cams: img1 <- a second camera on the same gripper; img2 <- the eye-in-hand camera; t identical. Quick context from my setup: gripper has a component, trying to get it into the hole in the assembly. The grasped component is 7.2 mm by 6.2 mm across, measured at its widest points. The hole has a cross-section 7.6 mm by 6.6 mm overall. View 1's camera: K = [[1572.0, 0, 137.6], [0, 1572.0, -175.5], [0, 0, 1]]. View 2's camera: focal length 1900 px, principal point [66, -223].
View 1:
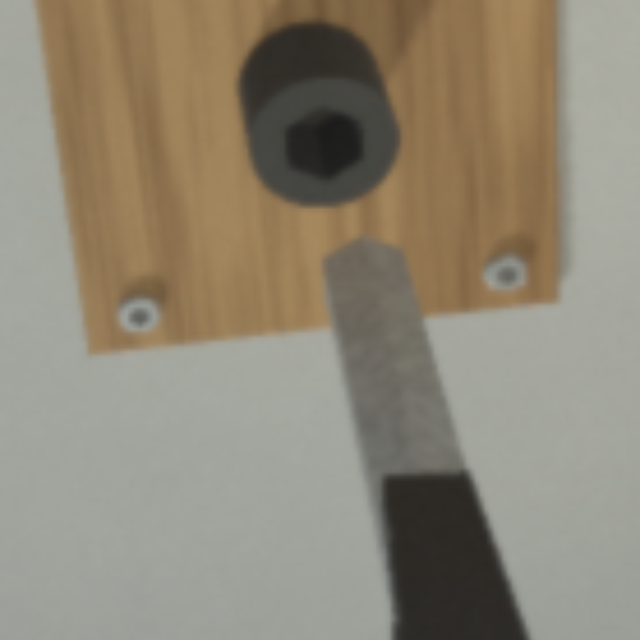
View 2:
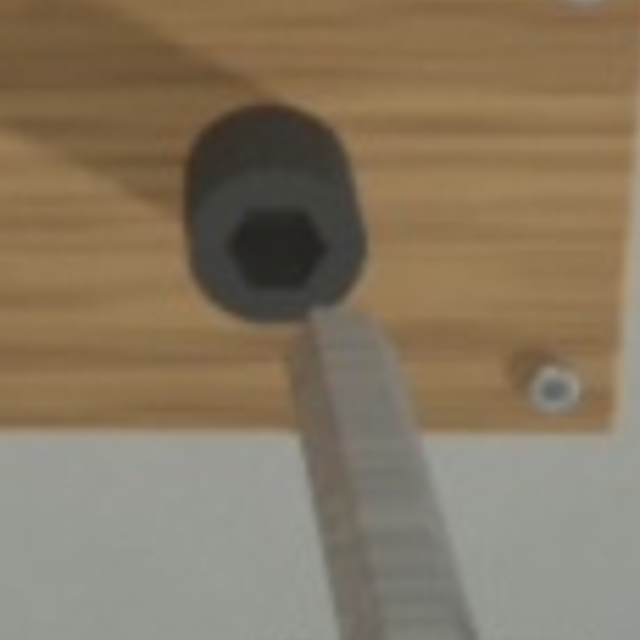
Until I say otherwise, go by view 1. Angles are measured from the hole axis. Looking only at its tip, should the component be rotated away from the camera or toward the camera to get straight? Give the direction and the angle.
Away from the camera, 3°
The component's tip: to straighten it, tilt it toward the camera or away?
Away, by 3°.
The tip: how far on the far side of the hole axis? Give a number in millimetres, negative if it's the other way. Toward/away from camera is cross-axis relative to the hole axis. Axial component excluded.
3.1
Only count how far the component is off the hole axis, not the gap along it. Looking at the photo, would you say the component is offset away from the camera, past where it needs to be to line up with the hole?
Yes
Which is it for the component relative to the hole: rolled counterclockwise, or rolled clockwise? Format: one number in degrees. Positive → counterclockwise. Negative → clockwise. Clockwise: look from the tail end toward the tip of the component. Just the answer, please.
0
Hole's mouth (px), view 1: [324, 144]
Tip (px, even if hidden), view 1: [362, 268]
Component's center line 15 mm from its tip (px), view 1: [399, 415]
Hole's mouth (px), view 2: [276, 248]
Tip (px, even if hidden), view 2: [337, 347]
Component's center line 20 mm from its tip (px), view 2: [391, 567]
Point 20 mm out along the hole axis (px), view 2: [299, 428]
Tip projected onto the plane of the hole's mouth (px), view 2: [318, 238]
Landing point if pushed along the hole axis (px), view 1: [337, 172]
